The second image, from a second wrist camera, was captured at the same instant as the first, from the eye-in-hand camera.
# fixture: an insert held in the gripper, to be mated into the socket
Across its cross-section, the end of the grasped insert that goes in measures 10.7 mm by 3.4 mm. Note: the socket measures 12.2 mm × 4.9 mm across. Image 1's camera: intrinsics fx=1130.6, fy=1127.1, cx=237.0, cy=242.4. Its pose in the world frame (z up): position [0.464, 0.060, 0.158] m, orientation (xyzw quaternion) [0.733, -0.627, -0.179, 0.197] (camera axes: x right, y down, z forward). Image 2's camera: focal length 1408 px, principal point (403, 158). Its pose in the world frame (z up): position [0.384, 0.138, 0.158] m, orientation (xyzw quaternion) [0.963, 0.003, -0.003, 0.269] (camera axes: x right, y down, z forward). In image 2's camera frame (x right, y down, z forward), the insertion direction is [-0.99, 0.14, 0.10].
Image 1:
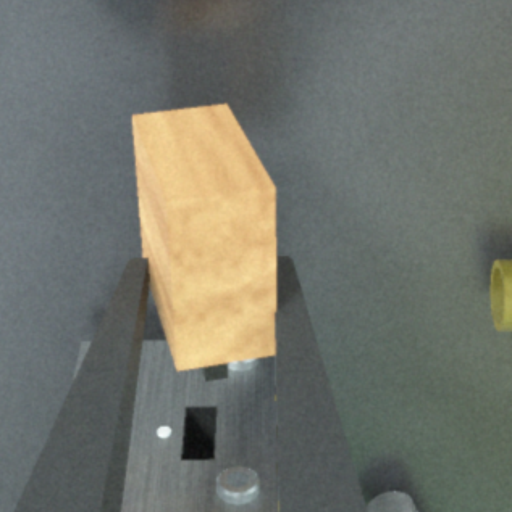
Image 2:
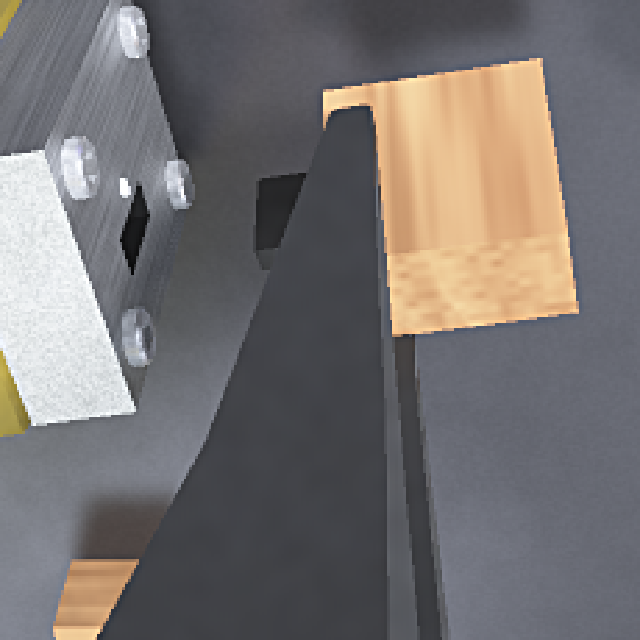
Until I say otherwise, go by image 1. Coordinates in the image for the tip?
(208, 358)
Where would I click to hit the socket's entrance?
(199, 432)
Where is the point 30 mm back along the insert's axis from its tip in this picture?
(200, 171)
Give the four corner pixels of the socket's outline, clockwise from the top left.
(185, 406), (217, 406), (214, 460), (180, 460)
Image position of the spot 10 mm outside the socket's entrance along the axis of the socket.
(196, 379)
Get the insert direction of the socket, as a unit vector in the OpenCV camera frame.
[0.02, 0.86, 0.51]
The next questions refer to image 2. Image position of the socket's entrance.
(135, 227)
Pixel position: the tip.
(259, 224)
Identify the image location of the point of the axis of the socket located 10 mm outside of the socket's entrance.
(223, 214)
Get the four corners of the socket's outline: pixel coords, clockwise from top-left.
(138, 179), (150, 215), (132, 277), (119, 240)
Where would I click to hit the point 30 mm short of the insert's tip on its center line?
(529, 186)
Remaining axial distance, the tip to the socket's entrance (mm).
13.6 mm
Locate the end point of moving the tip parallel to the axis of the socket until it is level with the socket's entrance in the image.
(140, 241)
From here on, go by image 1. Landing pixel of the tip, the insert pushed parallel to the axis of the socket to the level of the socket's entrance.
(212, 432)
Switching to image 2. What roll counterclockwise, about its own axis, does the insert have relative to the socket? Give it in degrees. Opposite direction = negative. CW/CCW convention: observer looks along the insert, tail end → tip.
14.4
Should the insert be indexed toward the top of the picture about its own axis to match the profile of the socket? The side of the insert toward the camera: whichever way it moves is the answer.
yes
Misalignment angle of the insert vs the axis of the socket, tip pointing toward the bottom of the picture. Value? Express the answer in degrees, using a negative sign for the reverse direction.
0.0
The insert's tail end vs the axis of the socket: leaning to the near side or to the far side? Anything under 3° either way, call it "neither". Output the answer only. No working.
neither
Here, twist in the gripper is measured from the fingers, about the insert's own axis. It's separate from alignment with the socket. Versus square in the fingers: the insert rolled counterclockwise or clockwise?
counterclockwise
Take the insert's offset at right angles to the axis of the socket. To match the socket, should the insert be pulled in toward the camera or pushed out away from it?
Pulled in
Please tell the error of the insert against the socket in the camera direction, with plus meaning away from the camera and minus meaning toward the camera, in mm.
+1.0 mm
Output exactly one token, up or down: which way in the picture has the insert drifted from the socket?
down
